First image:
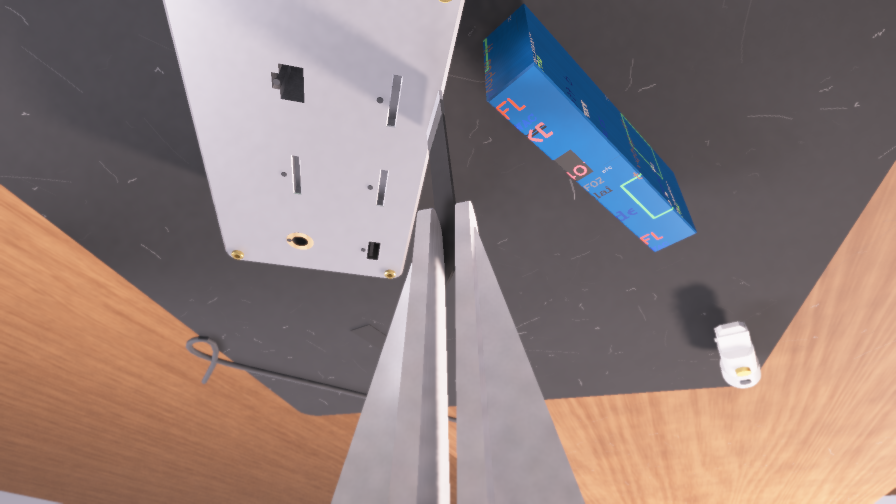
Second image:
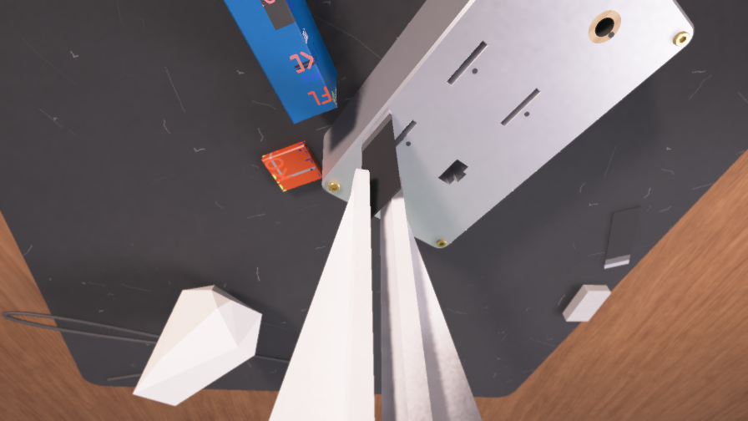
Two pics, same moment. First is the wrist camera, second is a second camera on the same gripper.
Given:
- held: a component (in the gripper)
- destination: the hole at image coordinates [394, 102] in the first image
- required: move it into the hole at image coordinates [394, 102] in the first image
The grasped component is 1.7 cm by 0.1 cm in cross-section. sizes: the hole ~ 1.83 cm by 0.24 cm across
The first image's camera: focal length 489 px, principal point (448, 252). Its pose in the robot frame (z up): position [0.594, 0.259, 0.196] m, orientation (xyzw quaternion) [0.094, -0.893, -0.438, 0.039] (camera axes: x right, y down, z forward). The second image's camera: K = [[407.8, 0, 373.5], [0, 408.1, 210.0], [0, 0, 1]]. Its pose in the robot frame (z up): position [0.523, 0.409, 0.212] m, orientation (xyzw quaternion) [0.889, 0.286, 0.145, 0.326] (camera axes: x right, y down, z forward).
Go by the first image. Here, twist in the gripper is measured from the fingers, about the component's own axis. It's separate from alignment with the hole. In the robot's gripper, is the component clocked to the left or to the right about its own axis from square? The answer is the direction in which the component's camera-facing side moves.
Right
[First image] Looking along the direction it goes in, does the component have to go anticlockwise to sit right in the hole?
Yes
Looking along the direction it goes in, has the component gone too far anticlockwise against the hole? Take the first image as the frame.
No
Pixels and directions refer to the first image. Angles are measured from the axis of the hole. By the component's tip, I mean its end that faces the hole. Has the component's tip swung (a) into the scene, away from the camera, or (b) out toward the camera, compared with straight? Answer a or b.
b
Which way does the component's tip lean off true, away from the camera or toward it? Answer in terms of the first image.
Toward
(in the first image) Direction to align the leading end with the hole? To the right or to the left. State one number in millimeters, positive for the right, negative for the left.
-12
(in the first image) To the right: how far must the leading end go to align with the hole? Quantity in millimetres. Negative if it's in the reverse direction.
-12
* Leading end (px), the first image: (433, 112)
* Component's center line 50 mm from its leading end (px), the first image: (449, 248)
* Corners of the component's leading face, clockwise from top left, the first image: (438, 89), (442, 90), (429, 133), (426, 132)
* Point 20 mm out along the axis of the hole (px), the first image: (388, 145)
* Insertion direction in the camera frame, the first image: [0.01, -0.79, 0.61]
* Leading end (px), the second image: (376, 126)
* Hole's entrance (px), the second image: (400, 138)
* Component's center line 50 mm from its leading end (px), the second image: (379, 194)
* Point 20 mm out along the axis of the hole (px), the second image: (406, 166)
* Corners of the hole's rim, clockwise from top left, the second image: (412, 120), (417, 123), (388, 155), (384, 152)
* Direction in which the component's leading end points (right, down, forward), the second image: [-0.01, -0.57, 0.82]
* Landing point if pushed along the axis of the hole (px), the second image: (375, 123)
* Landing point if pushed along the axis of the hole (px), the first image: (434, 108)
